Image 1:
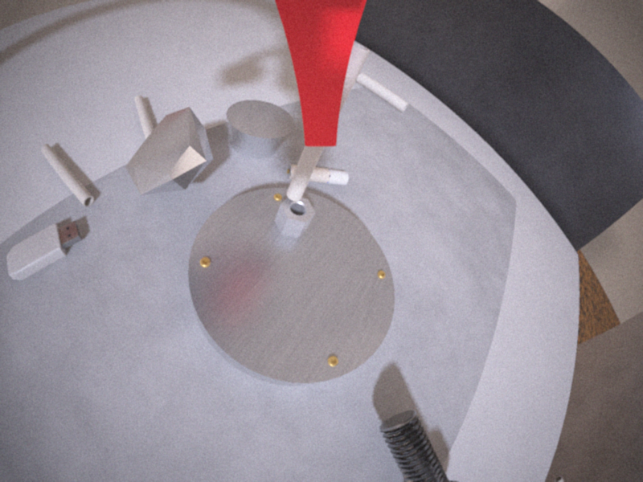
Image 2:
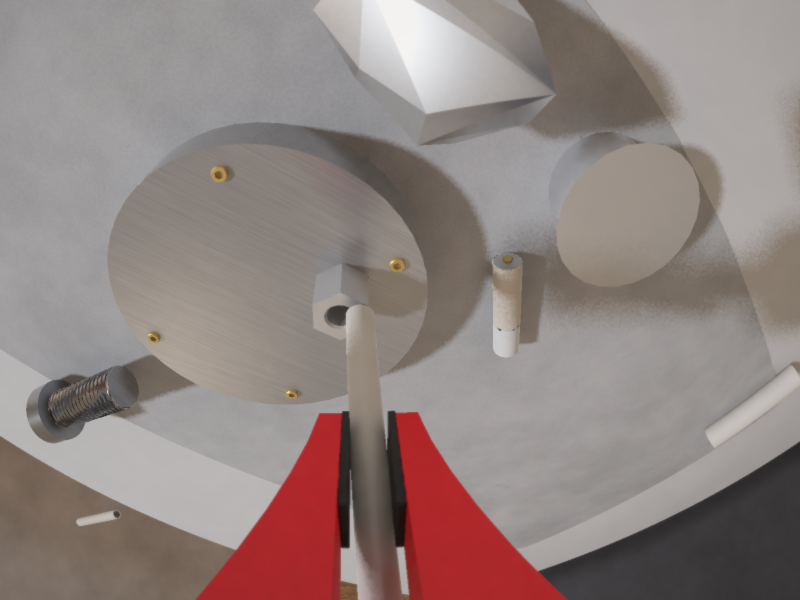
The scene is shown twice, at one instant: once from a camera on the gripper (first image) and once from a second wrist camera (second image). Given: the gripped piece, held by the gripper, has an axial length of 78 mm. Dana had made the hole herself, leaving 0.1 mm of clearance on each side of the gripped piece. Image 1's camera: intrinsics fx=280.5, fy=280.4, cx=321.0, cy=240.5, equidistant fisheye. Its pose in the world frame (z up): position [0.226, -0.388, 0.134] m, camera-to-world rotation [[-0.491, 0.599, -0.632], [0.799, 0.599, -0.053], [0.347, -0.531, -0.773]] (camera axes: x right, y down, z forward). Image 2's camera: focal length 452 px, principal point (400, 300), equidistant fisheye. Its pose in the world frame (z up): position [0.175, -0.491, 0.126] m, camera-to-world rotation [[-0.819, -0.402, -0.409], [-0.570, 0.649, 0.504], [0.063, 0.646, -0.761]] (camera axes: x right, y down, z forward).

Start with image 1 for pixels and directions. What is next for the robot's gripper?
Swing the gripped piece's back end 2 degrees nearer to the camera, pivoting on its tip. Move the gripped piece 4.5 mm to the right and 4.6 mm nearer to the camera. Then slide it straight in.
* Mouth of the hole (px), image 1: (298, 208)
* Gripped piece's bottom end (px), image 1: (294, 195)
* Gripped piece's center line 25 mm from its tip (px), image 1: (310, 157)
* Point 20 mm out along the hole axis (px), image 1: (311, 180)
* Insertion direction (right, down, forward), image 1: [-0.35, 0.53, 0.77]
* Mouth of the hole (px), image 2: (340, 317)
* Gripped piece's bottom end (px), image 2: (360, 315)
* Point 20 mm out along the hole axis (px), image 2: (337, 371)
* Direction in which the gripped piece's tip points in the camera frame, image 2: [-0.10, -0.64, 0.76]
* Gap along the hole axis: 2.6 mm
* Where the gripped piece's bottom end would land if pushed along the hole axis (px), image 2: (360, 308)
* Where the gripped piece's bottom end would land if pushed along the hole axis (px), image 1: (292, 198)
